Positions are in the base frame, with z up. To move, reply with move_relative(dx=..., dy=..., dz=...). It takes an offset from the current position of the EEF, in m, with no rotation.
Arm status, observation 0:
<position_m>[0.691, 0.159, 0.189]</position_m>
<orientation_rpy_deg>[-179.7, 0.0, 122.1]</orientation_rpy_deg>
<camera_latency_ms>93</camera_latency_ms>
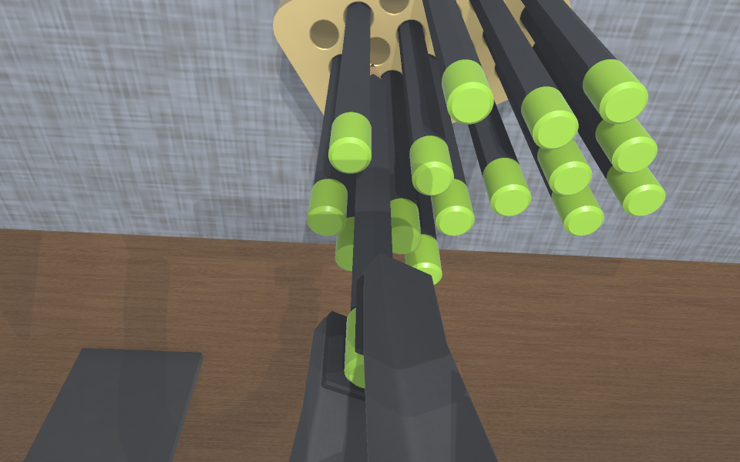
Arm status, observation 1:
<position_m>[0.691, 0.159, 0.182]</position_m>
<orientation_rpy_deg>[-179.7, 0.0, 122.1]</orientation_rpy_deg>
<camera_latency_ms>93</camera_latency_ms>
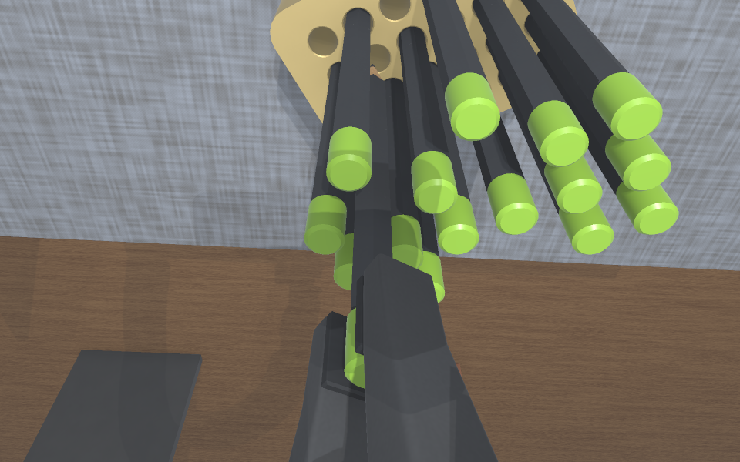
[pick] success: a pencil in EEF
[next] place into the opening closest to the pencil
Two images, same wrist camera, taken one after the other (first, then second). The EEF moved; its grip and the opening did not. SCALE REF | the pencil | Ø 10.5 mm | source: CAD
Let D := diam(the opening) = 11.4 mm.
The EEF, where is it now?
[0.691, 0.159, 0.182]
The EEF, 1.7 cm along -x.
move_relative(dx=-0.017, dy=0.000, dz=0.000)
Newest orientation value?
[-179.7, 0.0, 122.1]
